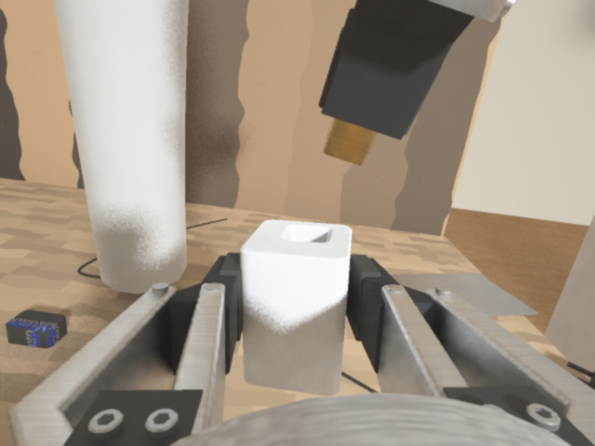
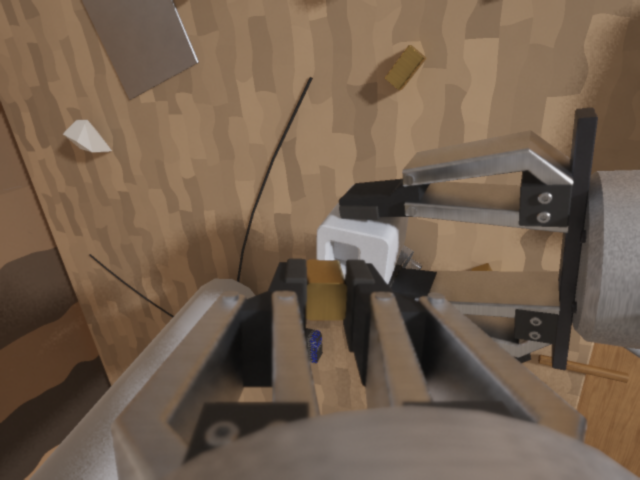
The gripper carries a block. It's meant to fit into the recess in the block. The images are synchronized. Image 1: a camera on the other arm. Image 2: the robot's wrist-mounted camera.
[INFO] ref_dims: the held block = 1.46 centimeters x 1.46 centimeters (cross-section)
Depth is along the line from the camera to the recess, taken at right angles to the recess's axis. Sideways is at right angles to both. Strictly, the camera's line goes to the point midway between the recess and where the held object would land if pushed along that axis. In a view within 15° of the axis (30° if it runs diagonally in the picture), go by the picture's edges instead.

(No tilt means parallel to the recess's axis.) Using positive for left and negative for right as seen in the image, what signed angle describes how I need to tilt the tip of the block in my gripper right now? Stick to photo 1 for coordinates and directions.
-14.9°

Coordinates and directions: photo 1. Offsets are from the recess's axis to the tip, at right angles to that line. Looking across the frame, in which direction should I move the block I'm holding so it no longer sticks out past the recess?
To the left.

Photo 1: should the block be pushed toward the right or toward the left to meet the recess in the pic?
toward the left

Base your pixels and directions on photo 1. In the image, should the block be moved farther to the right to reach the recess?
No

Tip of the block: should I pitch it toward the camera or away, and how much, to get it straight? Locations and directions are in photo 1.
Toward, 25.5°

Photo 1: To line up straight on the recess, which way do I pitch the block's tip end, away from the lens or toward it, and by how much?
Toward the lens, 25.5°

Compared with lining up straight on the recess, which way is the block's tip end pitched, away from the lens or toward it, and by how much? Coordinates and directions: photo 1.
Away from the lens, 25.5°

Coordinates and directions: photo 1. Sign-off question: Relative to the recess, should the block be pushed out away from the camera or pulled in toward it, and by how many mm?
Out away from the camera, 3 mm

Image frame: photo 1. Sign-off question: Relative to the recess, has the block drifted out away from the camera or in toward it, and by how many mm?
In toward the camera, 3 mm
